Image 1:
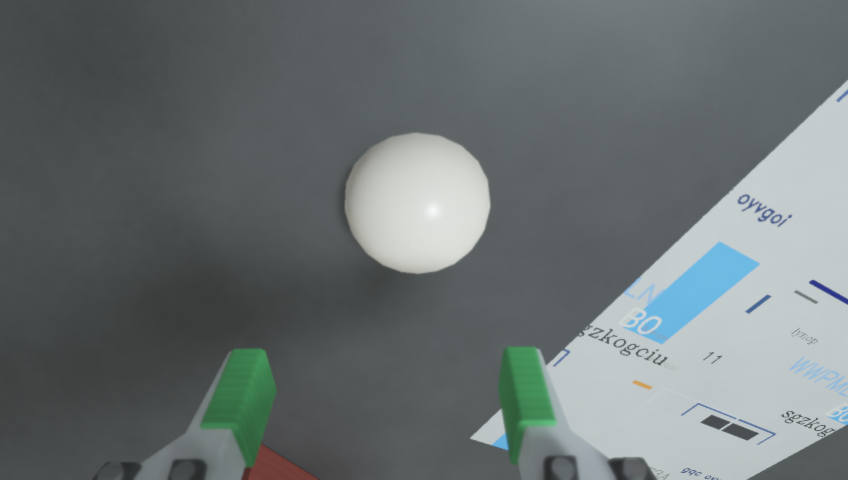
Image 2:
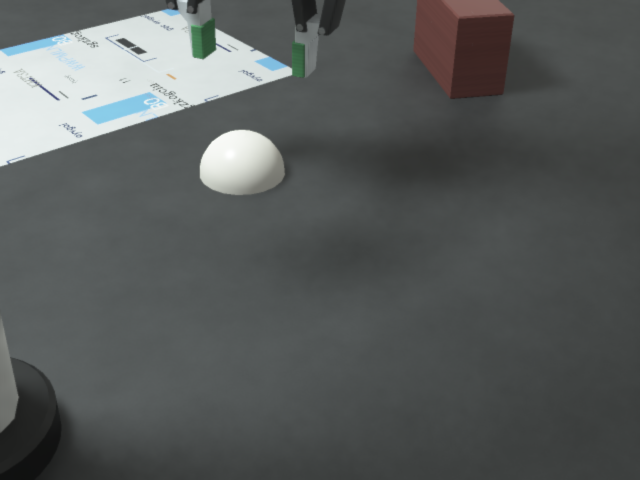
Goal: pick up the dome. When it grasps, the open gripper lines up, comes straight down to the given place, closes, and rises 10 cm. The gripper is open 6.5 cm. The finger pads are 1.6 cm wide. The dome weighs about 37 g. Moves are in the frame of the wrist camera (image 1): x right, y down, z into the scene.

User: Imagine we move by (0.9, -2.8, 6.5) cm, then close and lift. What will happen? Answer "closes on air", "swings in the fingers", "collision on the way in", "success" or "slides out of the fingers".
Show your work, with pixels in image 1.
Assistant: Open fingertips: (342, 261) and (495, 260)
Their height above the table: 1.7 cm
Way in: clear.
The fingers overlap it by 1.2 cm from their tips.
They meet a corner or a slope.
That's too steep for friction to hold.
Answer: slides out of the fingers
